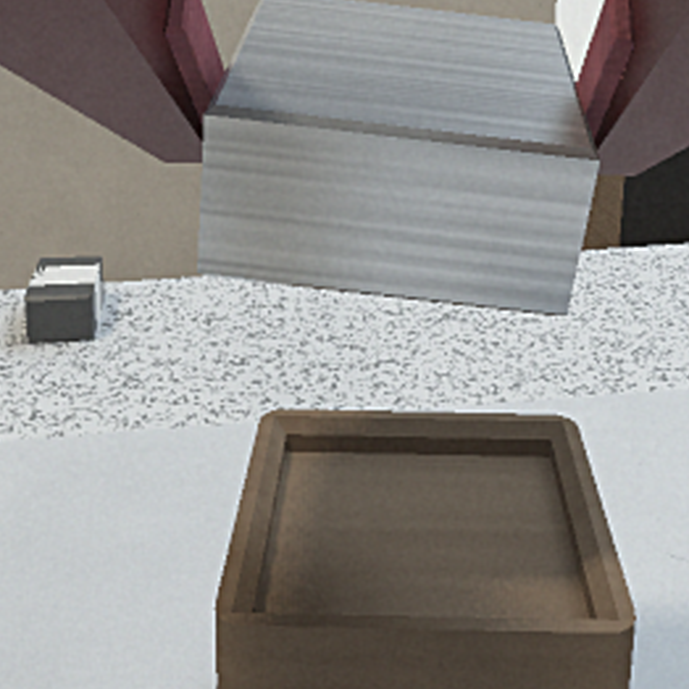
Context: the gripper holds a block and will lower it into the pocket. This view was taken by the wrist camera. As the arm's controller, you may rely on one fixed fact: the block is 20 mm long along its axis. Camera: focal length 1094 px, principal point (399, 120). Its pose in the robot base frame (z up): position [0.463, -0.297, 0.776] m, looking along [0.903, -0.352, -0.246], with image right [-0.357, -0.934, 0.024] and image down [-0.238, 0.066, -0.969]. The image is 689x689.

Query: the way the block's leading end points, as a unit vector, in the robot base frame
[0.19, 0.02, -0.98]
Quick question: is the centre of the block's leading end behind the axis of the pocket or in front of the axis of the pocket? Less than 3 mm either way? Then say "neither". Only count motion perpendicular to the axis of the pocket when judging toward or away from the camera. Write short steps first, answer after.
Leading end at (389, 211), pocket at (421, 502)
Gap along the axis ≈ 41.5 mm
Pushed straight in, it lands at (382, 509)
Its miss has a component of 7.4 px toward the viewer
Scale that way ≈ 4.41 px/mm
Offset = 7.4 / 4.41 = 1.7 mm
So: neither
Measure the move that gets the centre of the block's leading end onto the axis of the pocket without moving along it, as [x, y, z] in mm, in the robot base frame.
[-0.4, -5.4, 0.0]
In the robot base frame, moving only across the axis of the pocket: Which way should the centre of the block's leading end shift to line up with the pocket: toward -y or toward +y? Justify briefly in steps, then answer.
Move to the right ≈ 5.2 mm, along [-0.37, -0.93, 0.00]
Move away from the viewer ≈ 1.7 mm, along [0.93, -0.37, 0.00]
y: 5.2 × -0.93 + 1.7 × -0.37 = -5.5 mm
So: -y
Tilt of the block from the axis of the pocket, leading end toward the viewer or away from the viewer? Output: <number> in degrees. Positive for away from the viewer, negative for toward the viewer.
10
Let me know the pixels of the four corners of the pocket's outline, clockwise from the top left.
(286, 422), (551, 427), (599, 607), (251, 601)
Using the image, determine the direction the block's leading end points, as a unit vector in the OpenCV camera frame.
[-0.11, 0.91, 0.41]
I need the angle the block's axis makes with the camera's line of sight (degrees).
61
